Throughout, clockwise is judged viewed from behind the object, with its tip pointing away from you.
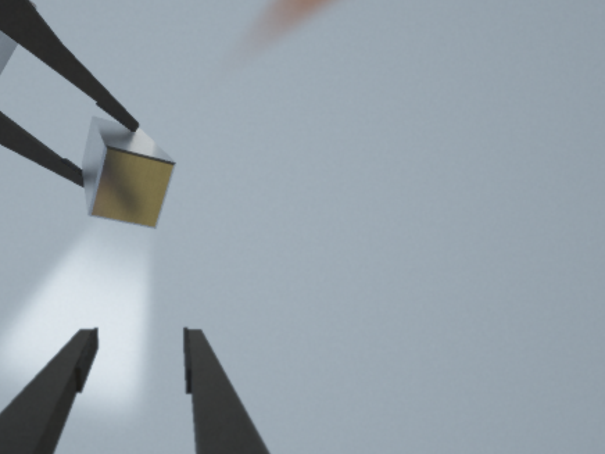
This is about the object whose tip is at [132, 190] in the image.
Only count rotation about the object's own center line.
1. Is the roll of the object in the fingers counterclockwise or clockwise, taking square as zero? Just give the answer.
Clockwise
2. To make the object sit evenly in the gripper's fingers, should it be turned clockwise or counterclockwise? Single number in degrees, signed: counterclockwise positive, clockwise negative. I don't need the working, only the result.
19
